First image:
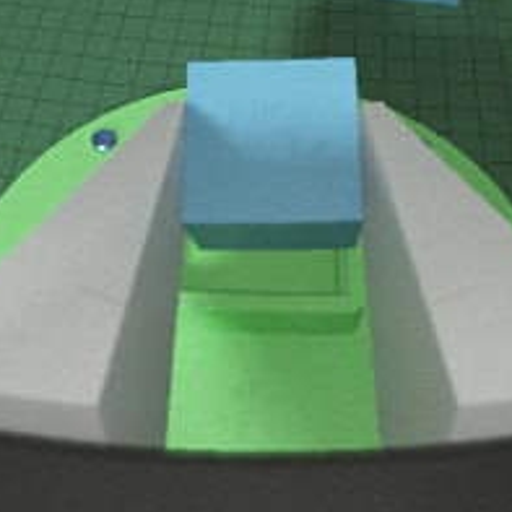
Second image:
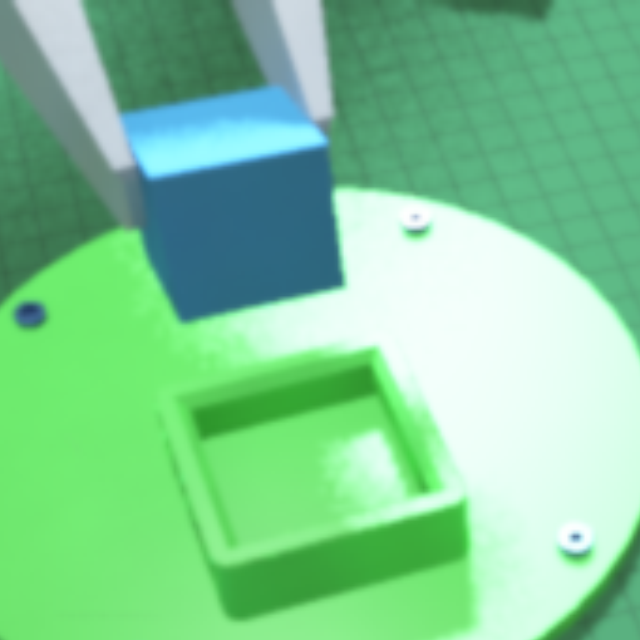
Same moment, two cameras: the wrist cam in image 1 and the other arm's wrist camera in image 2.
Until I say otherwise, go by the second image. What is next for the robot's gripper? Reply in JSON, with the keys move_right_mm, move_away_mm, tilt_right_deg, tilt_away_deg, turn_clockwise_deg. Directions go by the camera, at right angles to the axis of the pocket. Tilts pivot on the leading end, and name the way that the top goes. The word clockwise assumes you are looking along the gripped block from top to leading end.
{"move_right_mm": 5.1, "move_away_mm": -7.6, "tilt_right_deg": 0, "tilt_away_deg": -15, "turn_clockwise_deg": 2}
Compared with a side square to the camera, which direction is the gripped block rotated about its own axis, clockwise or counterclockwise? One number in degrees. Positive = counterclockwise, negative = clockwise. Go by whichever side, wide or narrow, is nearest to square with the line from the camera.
10
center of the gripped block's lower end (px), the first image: (277, 178)
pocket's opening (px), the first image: (257, 215)
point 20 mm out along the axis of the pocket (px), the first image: (257, 166)
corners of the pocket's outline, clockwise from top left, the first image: (186, 147), (335, 151), (339, 287), (170, 282)
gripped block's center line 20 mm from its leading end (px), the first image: (271, 142)
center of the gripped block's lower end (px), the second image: (244, 273)
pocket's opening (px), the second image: (307, 442)
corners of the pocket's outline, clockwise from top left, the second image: (187, 401), (372, 353), (431, 485), (237, 538)
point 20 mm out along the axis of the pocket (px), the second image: (291, 349)
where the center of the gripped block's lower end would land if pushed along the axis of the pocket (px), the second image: (271, 415)
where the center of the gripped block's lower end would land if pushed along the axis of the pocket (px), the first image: (275, 250)
